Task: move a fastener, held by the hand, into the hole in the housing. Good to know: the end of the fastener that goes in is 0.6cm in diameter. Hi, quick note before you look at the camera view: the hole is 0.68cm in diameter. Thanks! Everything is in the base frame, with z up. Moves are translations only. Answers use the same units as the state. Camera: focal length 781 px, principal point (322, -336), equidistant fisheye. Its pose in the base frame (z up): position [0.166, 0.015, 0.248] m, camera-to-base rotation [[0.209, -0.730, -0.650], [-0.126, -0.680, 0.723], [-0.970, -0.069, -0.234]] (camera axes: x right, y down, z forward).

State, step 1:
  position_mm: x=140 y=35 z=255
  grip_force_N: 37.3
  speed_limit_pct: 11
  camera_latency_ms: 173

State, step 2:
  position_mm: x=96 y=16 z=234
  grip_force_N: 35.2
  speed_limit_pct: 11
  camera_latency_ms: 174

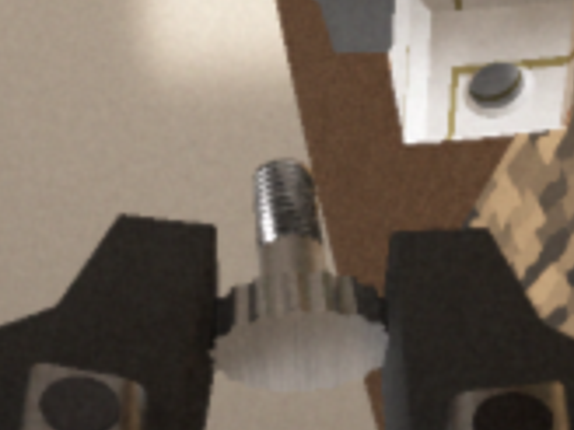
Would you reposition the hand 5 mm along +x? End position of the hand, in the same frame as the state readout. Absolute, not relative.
x=101 y=16 z=234
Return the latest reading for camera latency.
174 ms
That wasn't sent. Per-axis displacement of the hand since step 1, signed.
x=-44 y=-19 z=-21
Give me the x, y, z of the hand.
x=96 y=16 z=234
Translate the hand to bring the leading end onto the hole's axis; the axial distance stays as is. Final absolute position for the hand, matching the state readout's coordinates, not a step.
x=101 y=13 z=210
